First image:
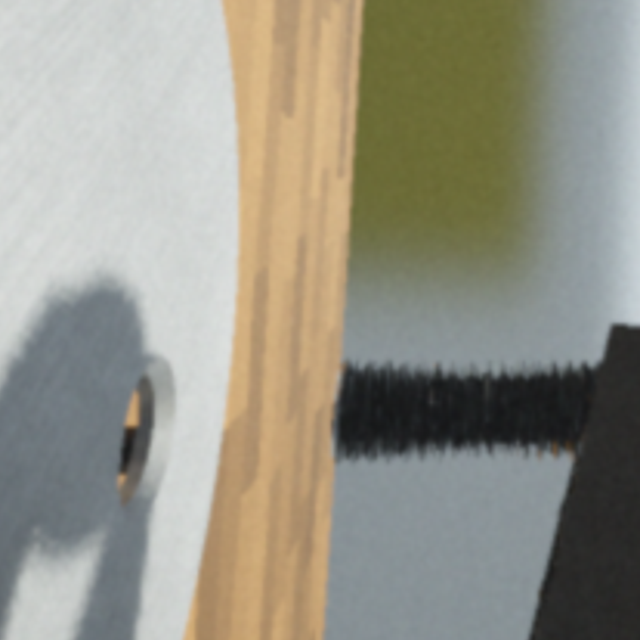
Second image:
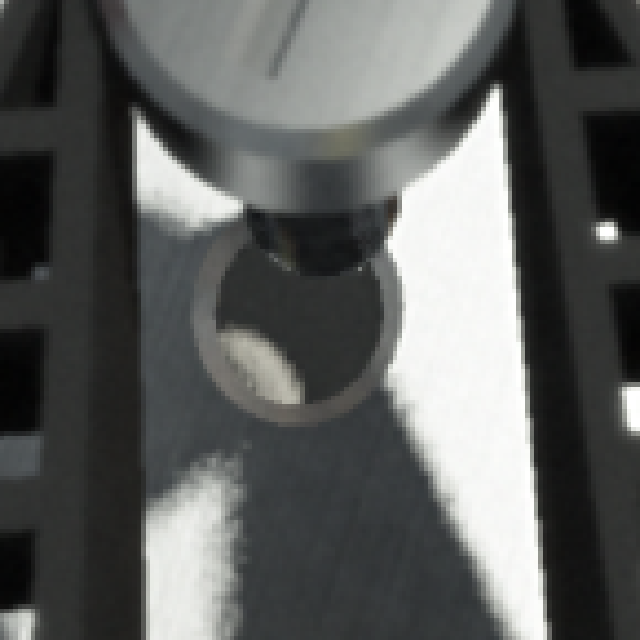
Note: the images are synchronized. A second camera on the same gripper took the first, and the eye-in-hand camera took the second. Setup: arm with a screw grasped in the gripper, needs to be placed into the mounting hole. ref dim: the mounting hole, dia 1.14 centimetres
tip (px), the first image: x=339, y=411
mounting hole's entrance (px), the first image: x=149, y=437
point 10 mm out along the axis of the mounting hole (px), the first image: x=268, y=436
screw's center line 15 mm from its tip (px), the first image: x=497, y=410
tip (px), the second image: x=322, y=195
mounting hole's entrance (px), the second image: x=298, y=306
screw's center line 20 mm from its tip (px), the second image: x=316, y=96
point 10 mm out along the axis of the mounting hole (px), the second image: x=294, y=271
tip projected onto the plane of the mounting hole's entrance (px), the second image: x=325, y=256
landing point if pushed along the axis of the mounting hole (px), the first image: x=163, y=412
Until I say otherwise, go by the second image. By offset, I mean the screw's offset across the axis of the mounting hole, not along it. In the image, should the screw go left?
Yes
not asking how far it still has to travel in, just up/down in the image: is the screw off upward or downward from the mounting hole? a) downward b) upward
b
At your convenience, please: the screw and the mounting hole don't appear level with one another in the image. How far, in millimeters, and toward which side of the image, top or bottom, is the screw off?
Toward the top, 3.1 mm
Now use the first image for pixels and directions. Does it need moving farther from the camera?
No.
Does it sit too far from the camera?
Yes.
